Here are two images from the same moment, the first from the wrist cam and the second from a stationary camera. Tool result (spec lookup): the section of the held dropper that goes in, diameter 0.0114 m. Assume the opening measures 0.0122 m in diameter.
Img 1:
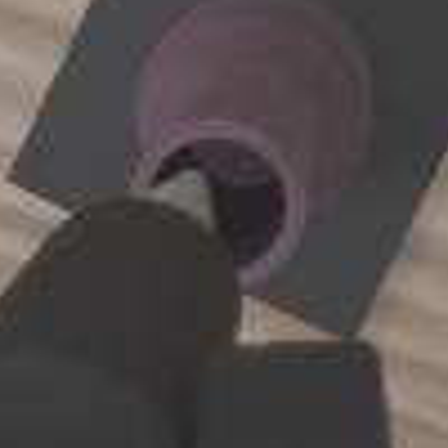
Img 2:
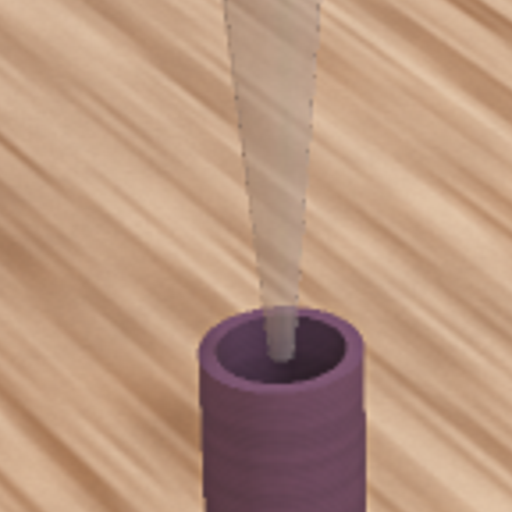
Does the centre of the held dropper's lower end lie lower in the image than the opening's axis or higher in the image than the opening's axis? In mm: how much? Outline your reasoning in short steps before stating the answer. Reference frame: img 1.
Tip at [193, 182], opening at [215, 206]
Gap along the axis ≈ 1.3 mm
Pushed straight in, it lands at [194, 180]
Its miss has a component of 25.7 px up in the image
Scale that way ≈ 11.19 px/mm
Offset = 25.7 / 11.19 = 2.3 mm
Answer: 2.3 mm higher
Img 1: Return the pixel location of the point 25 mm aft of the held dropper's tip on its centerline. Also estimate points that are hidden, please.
[170, 228]
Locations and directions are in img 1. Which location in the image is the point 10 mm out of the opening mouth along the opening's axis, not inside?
[208, 224]
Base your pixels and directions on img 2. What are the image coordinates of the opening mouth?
[281, 349]
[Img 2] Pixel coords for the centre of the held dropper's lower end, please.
[281, 354]
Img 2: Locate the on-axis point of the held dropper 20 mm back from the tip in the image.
[276, 171]
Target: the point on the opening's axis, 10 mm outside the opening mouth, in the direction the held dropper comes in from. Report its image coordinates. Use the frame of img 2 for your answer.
[279, 259]
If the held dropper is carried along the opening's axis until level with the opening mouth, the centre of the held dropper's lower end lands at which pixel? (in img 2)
[281, 366]
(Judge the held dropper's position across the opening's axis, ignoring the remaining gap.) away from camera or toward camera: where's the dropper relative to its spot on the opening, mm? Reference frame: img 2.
toward camera, 3.0 mm
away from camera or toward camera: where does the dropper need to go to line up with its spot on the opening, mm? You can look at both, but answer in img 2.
away from camera, 3.0 mm
